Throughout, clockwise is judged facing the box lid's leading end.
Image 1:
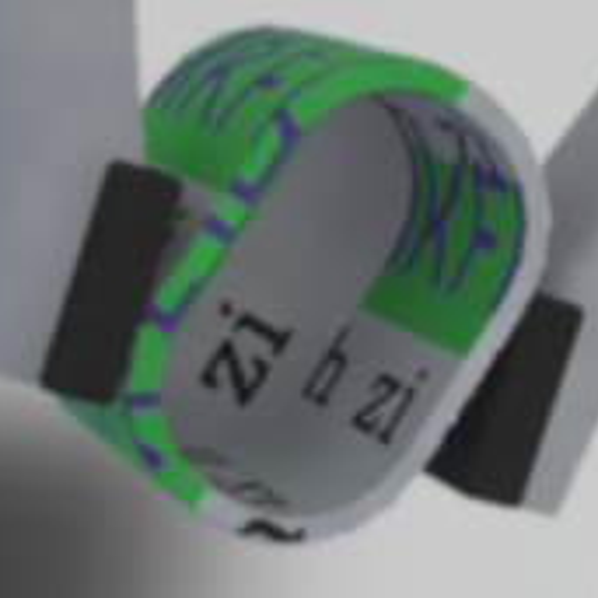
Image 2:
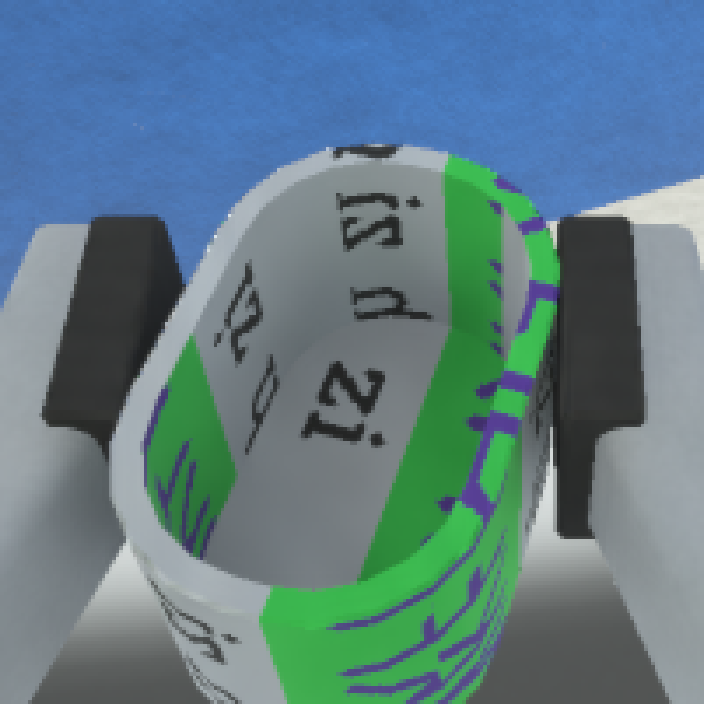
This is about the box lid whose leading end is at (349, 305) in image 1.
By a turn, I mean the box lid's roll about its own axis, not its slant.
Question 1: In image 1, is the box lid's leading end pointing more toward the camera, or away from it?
Toward
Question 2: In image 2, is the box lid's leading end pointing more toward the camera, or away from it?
Toward
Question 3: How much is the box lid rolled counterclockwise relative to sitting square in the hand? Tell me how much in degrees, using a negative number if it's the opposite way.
-16
